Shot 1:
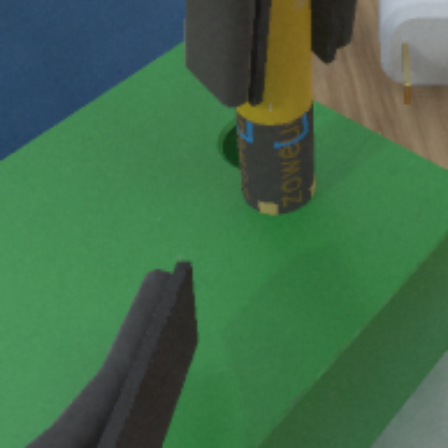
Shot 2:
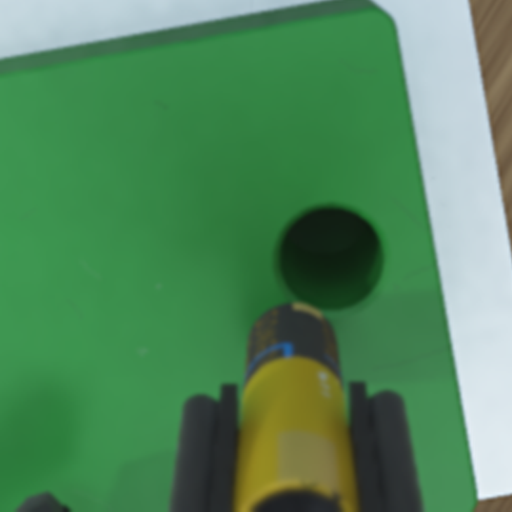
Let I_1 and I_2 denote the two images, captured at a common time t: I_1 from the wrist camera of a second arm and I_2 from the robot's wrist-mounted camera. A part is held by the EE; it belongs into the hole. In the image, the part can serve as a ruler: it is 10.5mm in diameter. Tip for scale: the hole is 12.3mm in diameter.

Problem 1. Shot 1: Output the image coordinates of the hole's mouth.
[262, 139]

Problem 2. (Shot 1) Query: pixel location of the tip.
[278, 188]

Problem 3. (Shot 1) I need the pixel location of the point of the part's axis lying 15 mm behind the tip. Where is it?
[274, 110]

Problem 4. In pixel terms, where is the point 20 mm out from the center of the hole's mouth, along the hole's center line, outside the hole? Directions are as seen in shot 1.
[254, 35]

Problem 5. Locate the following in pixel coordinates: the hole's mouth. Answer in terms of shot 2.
[331, 260]

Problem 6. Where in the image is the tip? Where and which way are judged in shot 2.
[292, 346]

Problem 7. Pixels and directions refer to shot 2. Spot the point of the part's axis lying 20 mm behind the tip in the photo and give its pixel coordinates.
[293, 418]

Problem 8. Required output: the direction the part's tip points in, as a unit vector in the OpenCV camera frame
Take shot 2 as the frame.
[0.00, -0.08, 1.00]

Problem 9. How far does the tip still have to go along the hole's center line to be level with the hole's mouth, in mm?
0.2 mm

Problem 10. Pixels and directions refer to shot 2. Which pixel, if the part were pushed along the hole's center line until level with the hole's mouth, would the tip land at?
[292, 345]

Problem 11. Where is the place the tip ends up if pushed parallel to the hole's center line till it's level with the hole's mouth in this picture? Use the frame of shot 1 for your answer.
[279, 189]

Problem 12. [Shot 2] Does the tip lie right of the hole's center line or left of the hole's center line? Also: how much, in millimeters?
5.3 mm left

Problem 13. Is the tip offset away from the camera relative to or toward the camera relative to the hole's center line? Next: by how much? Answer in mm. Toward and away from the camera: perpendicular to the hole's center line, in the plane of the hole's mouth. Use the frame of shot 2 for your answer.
9.6 mm away

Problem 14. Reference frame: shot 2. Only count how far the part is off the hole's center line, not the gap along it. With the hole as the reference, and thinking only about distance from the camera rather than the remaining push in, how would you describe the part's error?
Further from the camera than the target

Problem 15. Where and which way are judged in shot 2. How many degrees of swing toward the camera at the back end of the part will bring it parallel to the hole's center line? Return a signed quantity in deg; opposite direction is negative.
1
